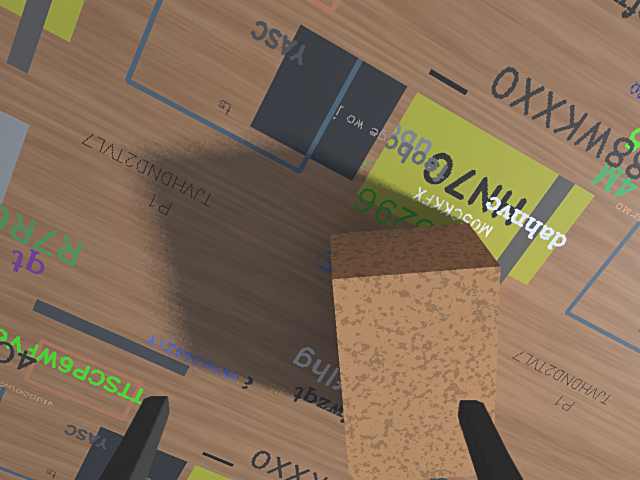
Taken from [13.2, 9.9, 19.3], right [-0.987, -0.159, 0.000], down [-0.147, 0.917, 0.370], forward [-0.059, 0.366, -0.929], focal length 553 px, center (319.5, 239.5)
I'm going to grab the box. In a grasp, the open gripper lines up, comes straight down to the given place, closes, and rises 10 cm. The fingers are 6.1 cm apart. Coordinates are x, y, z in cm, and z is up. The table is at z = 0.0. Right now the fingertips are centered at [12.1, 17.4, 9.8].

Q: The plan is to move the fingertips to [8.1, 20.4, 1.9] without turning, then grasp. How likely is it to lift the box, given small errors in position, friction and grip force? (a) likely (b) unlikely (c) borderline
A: a
